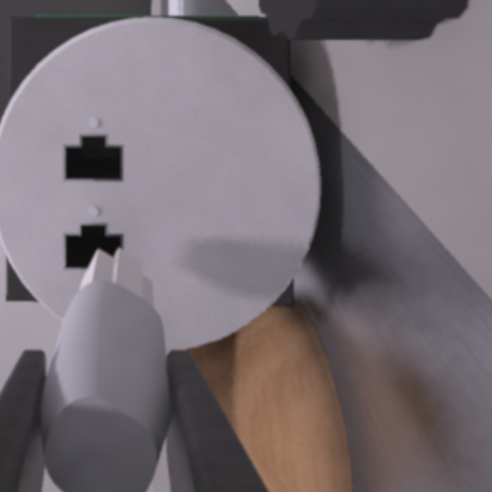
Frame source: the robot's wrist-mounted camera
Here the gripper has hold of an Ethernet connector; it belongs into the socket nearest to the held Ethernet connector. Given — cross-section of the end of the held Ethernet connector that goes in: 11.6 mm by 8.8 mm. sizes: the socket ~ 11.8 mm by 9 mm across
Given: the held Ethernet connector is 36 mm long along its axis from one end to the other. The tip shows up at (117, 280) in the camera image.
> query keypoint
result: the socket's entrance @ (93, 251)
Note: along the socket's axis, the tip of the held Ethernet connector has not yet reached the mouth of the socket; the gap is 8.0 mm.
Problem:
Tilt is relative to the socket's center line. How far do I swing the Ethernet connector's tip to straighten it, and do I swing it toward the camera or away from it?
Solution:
3°, toward the camera

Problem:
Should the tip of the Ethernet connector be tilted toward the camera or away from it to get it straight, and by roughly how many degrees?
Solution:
Toward the camera, 3°

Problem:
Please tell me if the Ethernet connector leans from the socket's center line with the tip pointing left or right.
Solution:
right

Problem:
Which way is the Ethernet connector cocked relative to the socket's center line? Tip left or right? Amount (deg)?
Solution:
right, 3°

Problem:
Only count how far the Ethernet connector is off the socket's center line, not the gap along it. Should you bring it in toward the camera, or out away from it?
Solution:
In toward the camera

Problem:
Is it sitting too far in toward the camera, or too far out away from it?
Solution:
Too far out away from it

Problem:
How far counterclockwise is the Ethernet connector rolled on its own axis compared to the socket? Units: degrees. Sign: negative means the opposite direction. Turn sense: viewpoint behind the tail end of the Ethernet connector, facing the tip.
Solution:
-28
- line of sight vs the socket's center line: 27°
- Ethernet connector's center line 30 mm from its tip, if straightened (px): (115, 423)
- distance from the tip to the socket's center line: 5.2 mm
